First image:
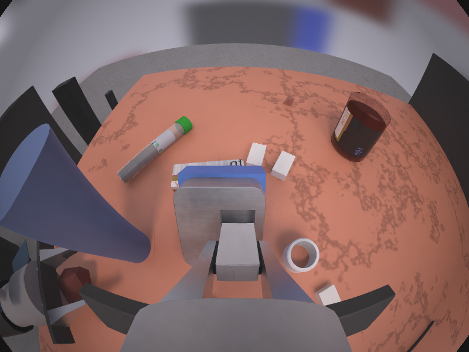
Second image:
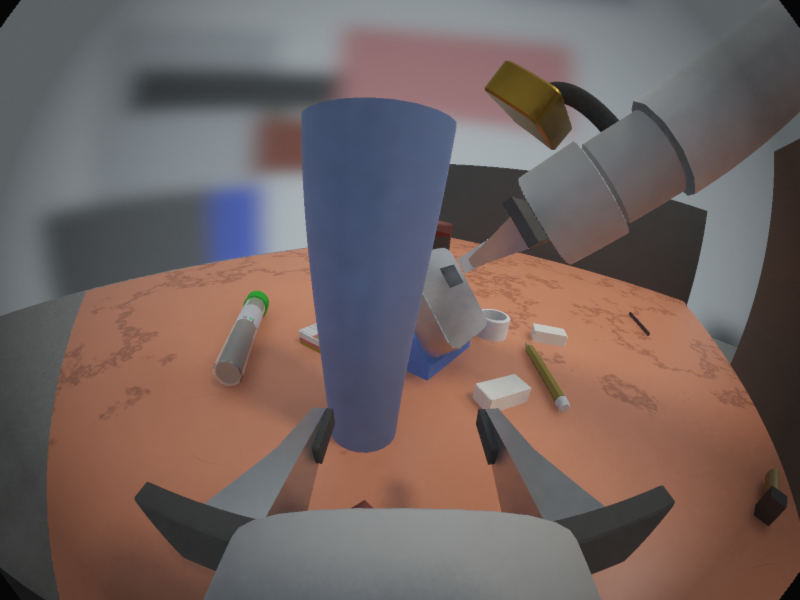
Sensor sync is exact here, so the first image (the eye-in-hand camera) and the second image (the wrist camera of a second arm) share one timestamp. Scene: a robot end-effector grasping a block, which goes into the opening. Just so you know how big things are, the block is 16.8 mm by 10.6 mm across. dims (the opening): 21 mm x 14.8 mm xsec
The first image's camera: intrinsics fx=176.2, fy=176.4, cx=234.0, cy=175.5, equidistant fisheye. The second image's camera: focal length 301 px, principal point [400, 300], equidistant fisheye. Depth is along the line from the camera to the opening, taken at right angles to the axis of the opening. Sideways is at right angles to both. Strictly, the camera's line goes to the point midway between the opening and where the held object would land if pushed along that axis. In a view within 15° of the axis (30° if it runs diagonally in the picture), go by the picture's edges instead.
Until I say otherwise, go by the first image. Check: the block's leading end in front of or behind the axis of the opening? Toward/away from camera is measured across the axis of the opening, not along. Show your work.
The first image: leading end at [237, 230], opening at [237, 220]
The second image: leading end at [466, 264], opening at [452, 275]
Let g be the gap along the axis, d the offset away from the first image's camera, and s the offset to the right in the first image
s ≈ 0.0 mm
In the first image it looks 5.6 mm out along the axis: 0.51 g + 0.86 d = 5.6
In the second image it looks 11.8 mm out along the axis: 0.87 g - 0.05 d + 0.49 s = 11.8
Solving: g = 13.5 mm, d = -1.5 mm
=> in front
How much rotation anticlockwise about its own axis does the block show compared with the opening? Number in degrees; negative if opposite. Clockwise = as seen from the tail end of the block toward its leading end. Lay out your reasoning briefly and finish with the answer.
Across its leading end, its midline runs from [223, 230] to [252, 230]
Matched to the opening, that would run from [223, 230] to [252, 230]
So it's rolled about 0°
=> 0
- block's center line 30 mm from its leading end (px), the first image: [237, 270]
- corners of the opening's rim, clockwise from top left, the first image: [220, 209], [255, 209], [254, 230], [221, 230]
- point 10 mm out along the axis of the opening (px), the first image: [237, 229]
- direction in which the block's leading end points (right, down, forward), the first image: [0.02, -0.27, 0.96]
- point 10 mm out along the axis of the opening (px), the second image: [463, 269]
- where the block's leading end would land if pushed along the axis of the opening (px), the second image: [451, 273]
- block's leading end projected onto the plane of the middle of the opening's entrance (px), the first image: [237, 218]
